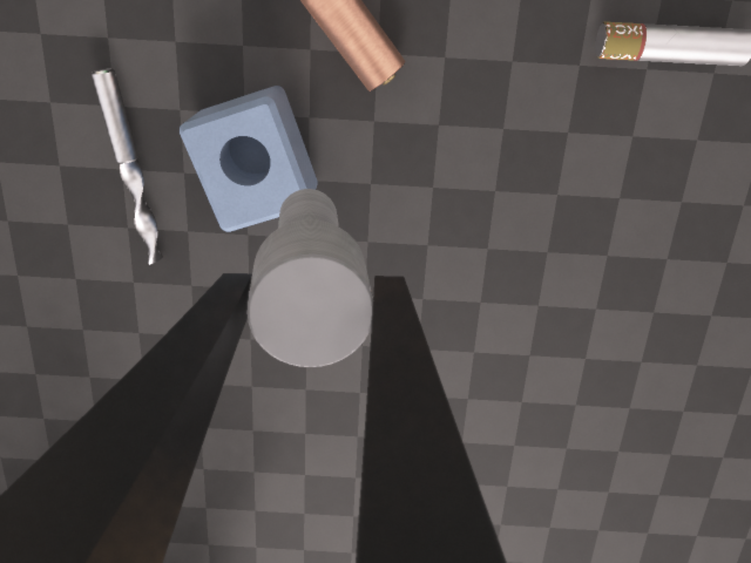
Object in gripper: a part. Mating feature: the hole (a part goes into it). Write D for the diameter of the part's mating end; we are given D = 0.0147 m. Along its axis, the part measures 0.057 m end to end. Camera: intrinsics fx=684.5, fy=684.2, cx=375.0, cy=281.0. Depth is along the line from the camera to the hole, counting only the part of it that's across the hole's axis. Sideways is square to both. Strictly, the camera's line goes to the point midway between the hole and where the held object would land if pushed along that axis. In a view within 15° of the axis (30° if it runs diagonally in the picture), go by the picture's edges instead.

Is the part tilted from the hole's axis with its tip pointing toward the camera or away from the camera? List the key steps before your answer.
Tip at (308, 214)
50 mm back along its center line: (310, 297)
If it were straight, that would be at (279, 299)
The difference has a component of 15.1 px toward the camera
At about 4.64 px/mm, that's 15.1 / 4.64 = 3.3 mm
Its rear end leans asin(3.3 / 50) = 4° that way, so its tip points away from the camera
So: Away

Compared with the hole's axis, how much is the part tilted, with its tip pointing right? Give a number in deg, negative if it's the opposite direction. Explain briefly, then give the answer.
Tip at (308, 214)
50 mm back along its center line: (310, 297)
If it were straight, that would be at (279, 299)
The difference has a component of 26.5 px right
At about 5.17 px/mm, that's 26.5 / 5.17 = 5.1 mm
Its rear end leans asin(5.1 / 50) = 6° that way, so its tip points left
So: -6
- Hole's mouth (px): (245, 161)
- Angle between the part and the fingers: 7 degrees
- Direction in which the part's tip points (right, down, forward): [-0.10, -0.41, 0.91]
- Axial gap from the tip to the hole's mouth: 33.5 mm
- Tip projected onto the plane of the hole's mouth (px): (320, 177)
